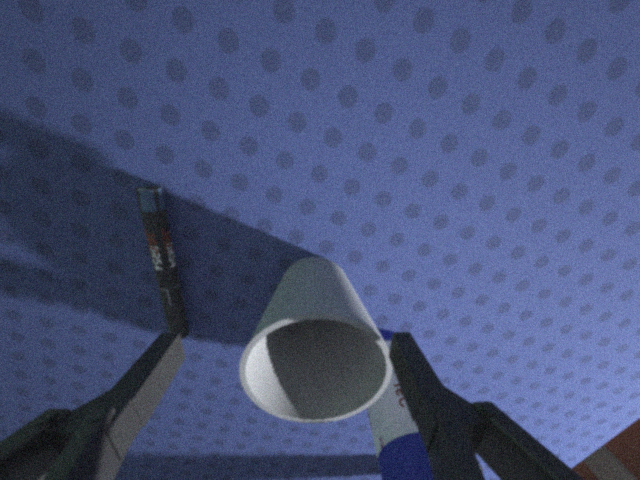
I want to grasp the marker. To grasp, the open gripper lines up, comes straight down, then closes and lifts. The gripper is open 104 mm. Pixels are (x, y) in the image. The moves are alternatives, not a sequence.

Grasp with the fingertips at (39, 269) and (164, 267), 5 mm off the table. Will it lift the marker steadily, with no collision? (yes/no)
no

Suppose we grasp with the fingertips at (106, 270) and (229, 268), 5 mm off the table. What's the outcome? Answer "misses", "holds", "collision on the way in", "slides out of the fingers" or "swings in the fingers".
collision on the way in

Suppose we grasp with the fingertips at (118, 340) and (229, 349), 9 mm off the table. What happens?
The fingers miss it, and close on air.

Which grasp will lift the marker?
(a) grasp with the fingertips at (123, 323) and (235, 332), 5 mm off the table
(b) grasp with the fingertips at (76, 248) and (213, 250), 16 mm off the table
(a)

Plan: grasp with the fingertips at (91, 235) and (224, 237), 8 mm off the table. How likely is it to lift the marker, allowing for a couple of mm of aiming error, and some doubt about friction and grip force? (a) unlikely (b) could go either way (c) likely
c

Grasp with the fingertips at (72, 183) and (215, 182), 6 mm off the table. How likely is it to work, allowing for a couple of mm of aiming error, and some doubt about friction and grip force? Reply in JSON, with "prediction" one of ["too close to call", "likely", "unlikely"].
{"prediction": "likely"}
